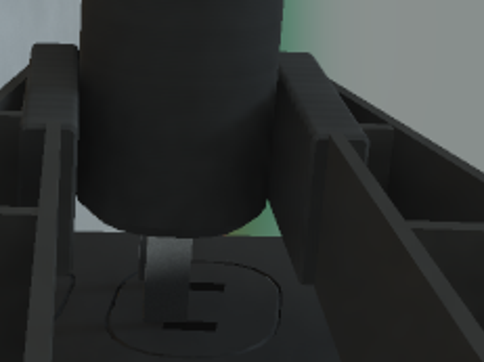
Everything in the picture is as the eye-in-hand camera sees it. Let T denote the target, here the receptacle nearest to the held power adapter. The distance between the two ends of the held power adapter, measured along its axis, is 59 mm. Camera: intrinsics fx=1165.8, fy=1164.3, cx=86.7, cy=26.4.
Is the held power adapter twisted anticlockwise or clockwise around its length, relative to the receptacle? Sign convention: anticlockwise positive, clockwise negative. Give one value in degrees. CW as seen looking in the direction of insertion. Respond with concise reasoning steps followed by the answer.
Across its tip, its midline runs from (140, 299) to (182, 300)
Matched to the receptacle, that would run from (140, 297) to (182, 302)
So it's rolled about 12° anticlockwise
Final answer: 12

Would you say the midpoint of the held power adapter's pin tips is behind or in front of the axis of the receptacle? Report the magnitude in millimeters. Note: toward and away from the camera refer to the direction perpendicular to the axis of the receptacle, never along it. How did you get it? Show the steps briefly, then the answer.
Tip at (161, 299), receptacle at (194, 305)
Gap along the axis ≈ 0.7 mm
Pushed straight in, it lands at (161, 304)
Its miss has a component of 2.2 px away from the viewer
Scale that way ≈ 3.08 px/mm
Offset = 2.2 / 3.08 = 0.7 mm
Final answer: Behind, 0.7 mm

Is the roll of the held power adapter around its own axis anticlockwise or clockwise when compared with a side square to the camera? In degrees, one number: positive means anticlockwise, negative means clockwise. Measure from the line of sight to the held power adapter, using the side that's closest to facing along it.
5

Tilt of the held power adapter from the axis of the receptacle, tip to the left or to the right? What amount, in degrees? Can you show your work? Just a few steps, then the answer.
Tip at (161, 299)
30 mm back along its center line: (173, 109)
If it were straight, that would be at (152, 106)
The difference has a component of 20.5 px to the right
At about 7.03 px/mm, that's 20.5 / 7.03 = 2.9 mm
Its tail end leans asin(2.9 / 30) = 6° that way, so its tip points to the left
Final answer: Left, 6°

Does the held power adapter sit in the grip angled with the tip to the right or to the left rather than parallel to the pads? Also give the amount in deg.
0°

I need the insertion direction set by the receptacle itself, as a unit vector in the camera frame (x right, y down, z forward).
[0.06, 0.97, 0.22]
